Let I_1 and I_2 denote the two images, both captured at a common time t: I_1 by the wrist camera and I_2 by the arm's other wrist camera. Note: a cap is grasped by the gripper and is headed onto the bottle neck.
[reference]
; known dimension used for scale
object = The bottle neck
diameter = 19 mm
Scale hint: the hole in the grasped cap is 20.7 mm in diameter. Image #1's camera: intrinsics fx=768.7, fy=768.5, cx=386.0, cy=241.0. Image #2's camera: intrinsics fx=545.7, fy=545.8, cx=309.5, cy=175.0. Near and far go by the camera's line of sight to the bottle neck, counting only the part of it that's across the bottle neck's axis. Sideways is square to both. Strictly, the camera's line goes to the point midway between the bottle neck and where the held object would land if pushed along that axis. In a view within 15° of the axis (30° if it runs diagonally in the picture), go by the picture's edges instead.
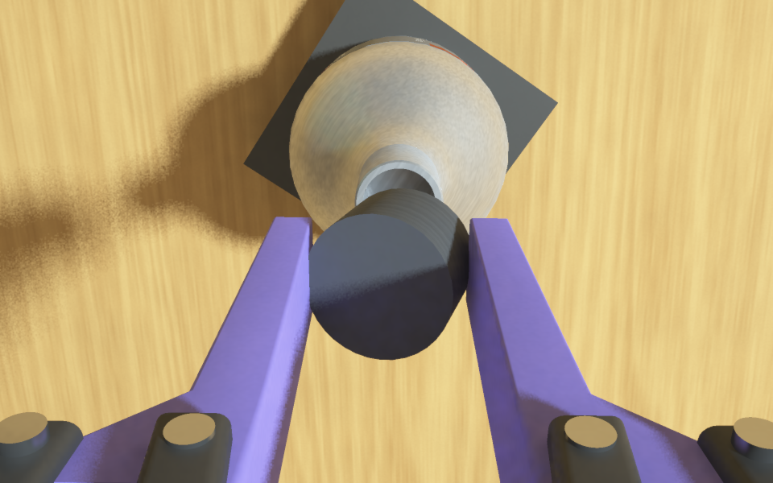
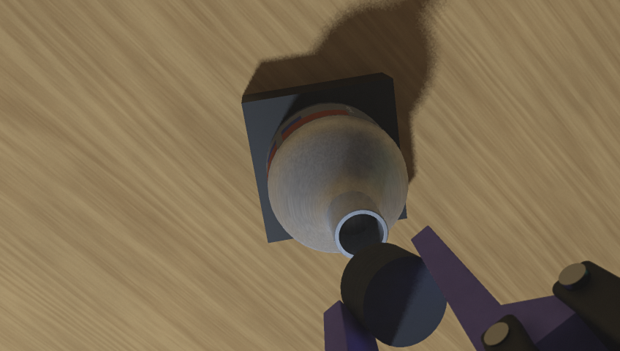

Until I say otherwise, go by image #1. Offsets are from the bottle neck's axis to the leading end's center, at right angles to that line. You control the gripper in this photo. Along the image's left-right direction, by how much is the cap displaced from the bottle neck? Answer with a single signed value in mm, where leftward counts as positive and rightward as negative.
-1.1 mm

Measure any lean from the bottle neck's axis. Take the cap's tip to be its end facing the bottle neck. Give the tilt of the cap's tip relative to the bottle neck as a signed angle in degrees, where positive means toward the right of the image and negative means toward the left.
+16°

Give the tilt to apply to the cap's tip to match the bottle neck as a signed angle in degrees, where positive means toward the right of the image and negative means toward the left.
-16°
